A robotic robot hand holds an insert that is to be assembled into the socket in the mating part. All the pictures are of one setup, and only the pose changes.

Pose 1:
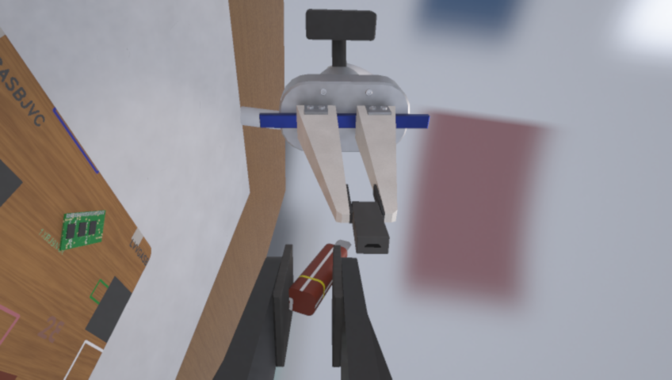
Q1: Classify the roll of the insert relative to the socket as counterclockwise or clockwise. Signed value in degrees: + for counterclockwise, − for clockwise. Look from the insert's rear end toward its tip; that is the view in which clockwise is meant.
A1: -5
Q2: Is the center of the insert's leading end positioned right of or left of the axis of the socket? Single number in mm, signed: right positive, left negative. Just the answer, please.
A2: -10.5
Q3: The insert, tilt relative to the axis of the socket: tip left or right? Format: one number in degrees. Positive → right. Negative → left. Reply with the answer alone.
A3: 19
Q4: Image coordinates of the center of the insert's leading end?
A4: (344, 241)
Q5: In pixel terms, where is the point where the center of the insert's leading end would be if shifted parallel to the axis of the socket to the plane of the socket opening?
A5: (344, 240)
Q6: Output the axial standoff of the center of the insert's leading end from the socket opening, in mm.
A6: 1.4

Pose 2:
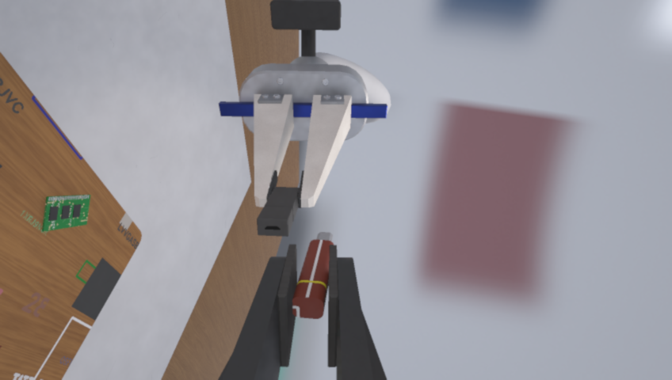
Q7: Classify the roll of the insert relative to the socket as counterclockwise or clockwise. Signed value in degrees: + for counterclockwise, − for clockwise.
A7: 0
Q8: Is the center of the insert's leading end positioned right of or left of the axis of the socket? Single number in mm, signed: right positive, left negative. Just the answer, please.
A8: 20.4
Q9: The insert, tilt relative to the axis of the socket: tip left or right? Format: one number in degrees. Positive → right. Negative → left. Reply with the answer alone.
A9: 3
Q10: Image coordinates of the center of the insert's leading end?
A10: (325, 233)
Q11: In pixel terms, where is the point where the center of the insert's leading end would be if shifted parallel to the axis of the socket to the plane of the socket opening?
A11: (326, 224)
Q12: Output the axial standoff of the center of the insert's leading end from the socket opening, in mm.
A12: 7.1

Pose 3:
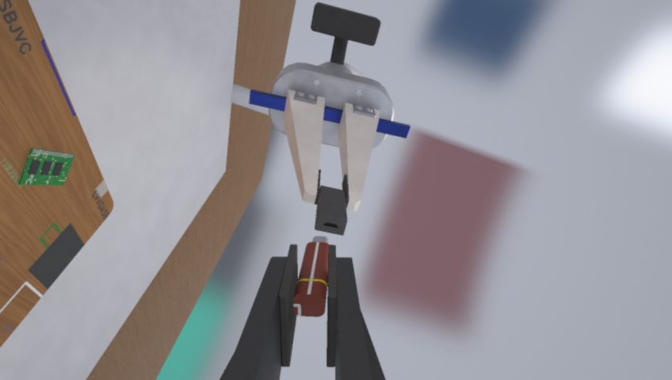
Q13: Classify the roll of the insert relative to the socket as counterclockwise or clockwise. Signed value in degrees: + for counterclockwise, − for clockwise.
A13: 12
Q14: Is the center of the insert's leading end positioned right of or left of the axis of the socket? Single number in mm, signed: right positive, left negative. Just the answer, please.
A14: -4.0
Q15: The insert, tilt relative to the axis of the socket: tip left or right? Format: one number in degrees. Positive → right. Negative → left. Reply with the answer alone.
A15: 3
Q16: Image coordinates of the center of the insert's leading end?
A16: (320, 237)
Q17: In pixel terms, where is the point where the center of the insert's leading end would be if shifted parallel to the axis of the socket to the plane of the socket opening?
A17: (321, 222)
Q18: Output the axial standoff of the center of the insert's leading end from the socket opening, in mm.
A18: 12.7

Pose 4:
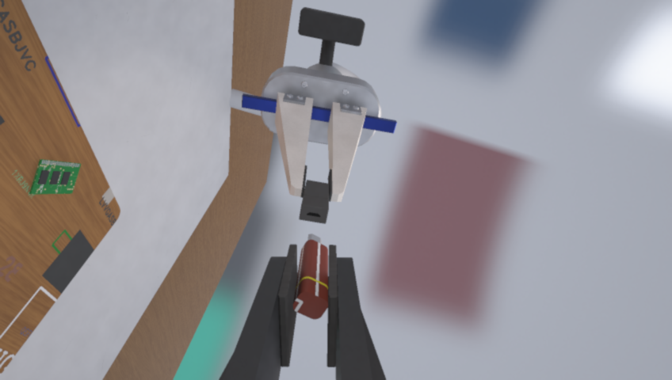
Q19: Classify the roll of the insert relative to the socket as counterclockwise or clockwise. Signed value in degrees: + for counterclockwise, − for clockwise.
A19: -20
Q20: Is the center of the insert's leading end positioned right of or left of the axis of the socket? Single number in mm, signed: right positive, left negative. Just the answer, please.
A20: 1.7
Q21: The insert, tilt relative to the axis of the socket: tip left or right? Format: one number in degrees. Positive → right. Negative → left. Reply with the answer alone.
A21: 0
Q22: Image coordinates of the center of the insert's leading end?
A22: (315, 236)
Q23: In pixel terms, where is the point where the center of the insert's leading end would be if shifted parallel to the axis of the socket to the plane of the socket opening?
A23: (318, 209)
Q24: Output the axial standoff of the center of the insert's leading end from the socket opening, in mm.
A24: 26.4

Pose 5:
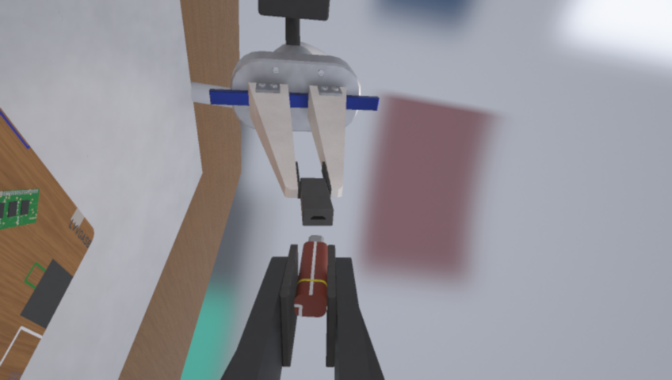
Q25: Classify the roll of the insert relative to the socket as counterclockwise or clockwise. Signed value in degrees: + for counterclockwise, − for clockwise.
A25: 0
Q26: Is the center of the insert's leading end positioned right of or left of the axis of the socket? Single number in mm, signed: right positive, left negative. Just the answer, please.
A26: -1.8
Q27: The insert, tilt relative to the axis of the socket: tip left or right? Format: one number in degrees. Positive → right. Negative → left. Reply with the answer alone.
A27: 6
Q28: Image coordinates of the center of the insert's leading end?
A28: (316, 236)
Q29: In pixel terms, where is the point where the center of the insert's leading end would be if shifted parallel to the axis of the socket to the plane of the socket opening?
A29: (314, 221)
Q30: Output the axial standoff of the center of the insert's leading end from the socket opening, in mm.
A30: 12.0

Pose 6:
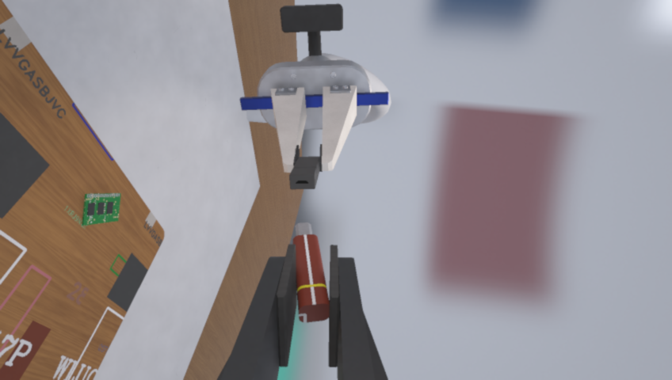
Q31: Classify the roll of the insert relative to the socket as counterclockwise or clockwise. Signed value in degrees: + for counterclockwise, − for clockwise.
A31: -3
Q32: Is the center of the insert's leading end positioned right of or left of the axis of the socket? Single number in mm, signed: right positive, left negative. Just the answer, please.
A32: 6.0
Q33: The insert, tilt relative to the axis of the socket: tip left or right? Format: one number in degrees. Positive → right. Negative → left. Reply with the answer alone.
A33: -14
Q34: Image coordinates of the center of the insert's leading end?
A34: (303, 223)
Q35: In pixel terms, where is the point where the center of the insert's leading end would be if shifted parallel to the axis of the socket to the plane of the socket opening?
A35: (313, 184)
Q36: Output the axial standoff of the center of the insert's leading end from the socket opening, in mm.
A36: 44.9

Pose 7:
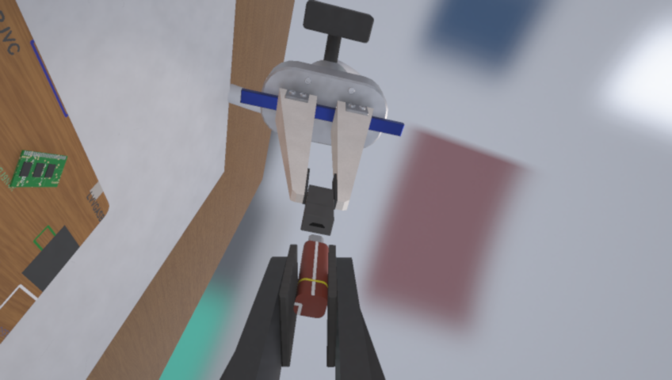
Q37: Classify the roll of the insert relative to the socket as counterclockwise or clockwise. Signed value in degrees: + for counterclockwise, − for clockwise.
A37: 0
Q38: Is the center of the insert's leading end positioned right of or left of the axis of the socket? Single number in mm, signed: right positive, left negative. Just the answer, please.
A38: 0.1
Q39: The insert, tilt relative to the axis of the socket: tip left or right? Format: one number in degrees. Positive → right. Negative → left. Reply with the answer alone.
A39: 0
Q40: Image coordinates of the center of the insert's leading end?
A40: (316, 236)
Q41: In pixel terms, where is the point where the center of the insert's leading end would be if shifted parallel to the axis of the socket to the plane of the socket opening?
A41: (317, 225)
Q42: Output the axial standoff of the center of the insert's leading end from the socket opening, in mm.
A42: 9.6

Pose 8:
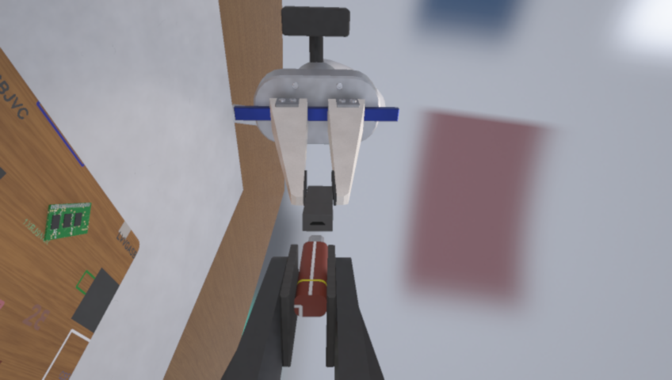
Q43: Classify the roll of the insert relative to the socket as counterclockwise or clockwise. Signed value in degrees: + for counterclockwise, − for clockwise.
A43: 0
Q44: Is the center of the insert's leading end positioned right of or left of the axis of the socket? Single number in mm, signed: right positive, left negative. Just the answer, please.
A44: 0.0
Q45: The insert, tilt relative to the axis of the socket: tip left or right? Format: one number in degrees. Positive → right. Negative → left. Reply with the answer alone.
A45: 0
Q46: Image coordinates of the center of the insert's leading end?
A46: (316, 236)
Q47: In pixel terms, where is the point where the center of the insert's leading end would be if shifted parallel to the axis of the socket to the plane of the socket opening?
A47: (317, 223)
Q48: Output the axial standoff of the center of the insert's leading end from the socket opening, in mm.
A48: 11.4
